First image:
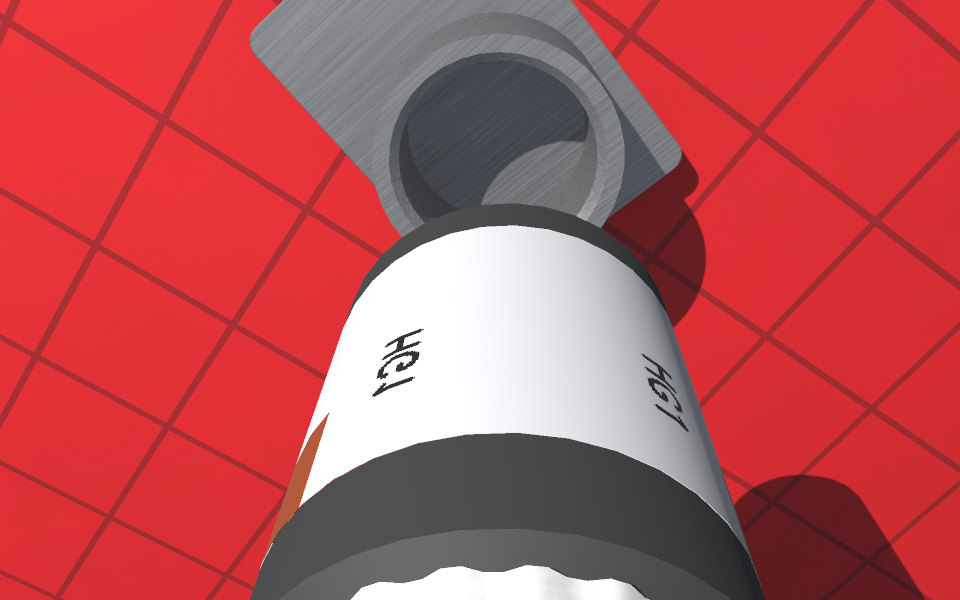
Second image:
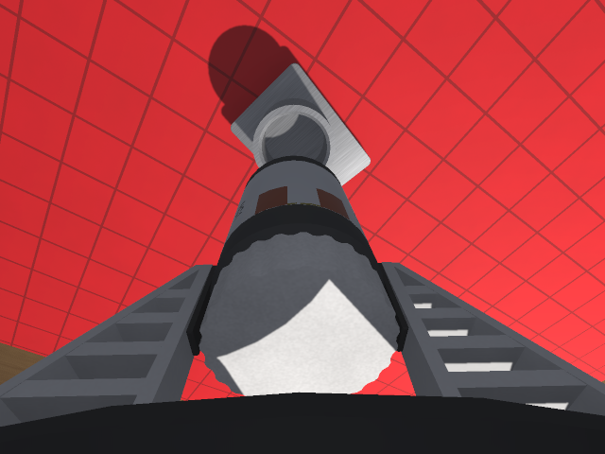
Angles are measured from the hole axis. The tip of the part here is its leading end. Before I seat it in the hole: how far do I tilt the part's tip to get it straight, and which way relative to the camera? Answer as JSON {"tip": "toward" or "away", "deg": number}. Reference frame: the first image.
{"tip": "away", "deg": 2}
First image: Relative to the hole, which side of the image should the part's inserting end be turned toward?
Left
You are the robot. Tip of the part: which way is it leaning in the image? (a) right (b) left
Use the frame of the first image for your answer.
a
